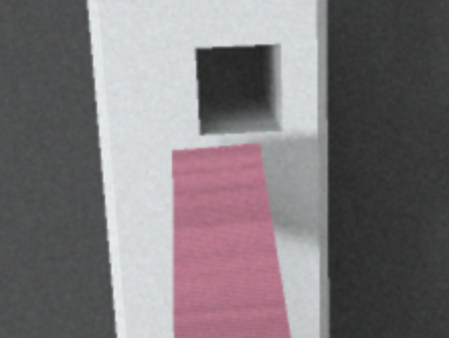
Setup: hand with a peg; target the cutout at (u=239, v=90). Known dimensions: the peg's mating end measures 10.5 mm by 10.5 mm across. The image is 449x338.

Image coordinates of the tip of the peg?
(219, 186)
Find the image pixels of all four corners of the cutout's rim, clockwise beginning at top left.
(195, 47), (280, 43), (282, 131), (199, 135)
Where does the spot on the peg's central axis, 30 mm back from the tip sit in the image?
(230, 317)
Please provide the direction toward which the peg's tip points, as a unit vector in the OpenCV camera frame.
[-0.04, -0.60, 0.80]
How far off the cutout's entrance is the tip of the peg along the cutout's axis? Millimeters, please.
Unclear from nearly end-on: about 6 to 21 mm. A side view would settle it.
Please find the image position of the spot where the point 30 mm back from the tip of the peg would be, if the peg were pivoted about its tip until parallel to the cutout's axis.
(228, 250)
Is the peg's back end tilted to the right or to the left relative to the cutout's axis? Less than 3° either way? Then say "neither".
neither
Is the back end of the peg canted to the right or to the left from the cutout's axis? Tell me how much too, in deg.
0°
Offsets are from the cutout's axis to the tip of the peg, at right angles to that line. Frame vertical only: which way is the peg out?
Toward the bottom
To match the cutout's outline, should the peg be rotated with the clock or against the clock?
with
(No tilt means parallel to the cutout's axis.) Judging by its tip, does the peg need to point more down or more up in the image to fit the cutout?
down
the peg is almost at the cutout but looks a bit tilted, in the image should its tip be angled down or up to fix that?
its tip should be angled down.
